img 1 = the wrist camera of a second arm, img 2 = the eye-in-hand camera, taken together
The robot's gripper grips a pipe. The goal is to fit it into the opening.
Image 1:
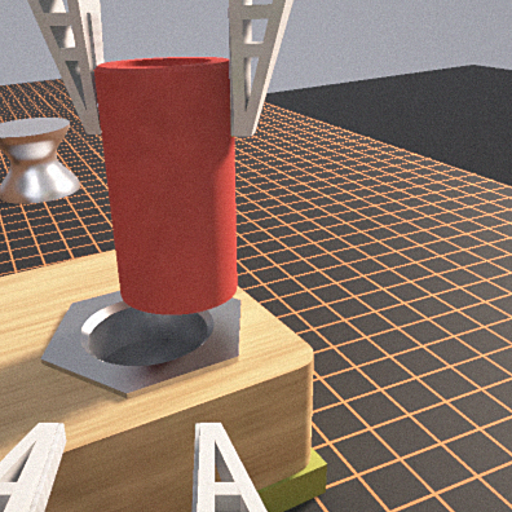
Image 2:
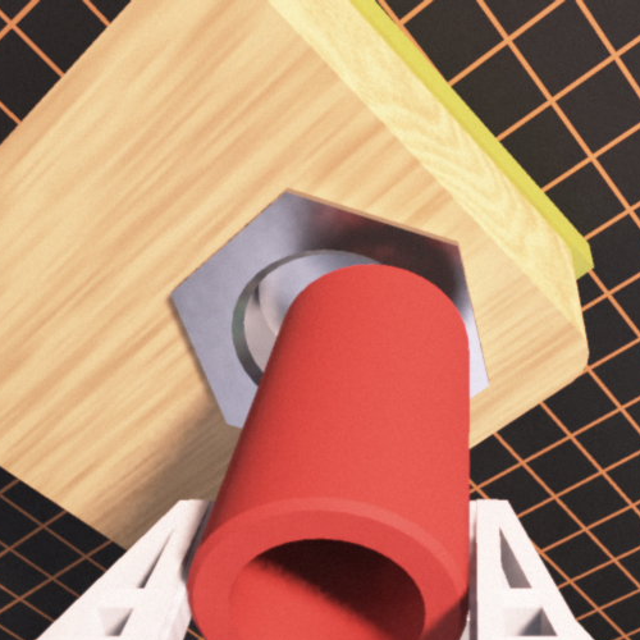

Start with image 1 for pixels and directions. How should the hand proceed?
Tilt the pipe's tail end 3 degrees nearer to the camera, pivoting on its tip. Shift the pipe 11 mm to the left and 2 mm nearer to the camera. Then slide it straight in.
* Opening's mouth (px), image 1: (147, 327)
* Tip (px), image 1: (179, 288)
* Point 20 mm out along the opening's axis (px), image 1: (139, 268)
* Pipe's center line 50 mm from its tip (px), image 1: (167, 113)
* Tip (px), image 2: (375, 350)
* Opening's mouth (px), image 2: (334, 341)
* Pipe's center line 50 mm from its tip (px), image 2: (340, 541)
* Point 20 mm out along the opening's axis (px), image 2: (319, 402)
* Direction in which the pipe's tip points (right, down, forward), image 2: [0.00, -0.50, 0.86]
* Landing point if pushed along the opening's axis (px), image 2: (380, 317)
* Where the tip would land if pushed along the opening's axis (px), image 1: (182, 320)
